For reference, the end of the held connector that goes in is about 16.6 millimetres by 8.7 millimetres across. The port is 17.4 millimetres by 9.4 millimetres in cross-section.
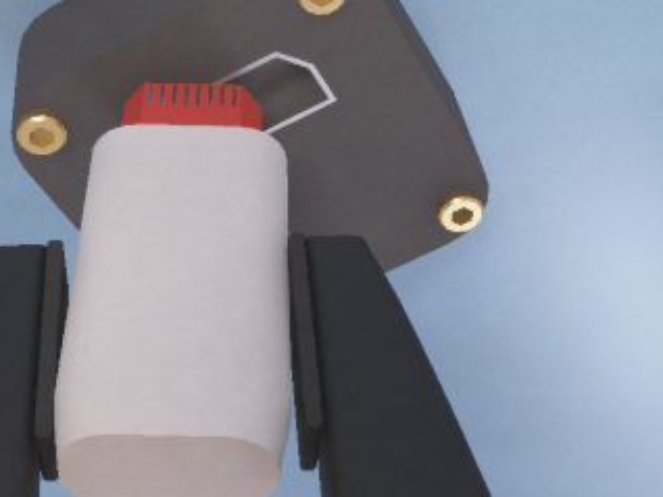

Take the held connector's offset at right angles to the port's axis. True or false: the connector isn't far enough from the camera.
True
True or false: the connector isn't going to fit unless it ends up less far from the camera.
False
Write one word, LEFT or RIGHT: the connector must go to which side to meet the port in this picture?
RIGHT
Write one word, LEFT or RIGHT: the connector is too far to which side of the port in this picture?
LEFT
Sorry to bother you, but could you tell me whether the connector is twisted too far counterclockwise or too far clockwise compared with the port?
Clockwise
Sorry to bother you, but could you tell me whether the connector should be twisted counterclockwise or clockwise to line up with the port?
Counterclockwise
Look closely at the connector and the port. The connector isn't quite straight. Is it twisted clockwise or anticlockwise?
clockwise
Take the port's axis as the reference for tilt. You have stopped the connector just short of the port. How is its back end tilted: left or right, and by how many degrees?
Left, 6.7°
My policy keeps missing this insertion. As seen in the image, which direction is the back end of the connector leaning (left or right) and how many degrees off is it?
Left, 6.7 degrees
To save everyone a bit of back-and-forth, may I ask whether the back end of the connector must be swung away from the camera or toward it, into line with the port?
Toward
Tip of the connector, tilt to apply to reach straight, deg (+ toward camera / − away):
-3.3°
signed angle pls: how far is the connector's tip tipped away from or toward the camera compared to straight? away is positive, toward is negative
-3.3°
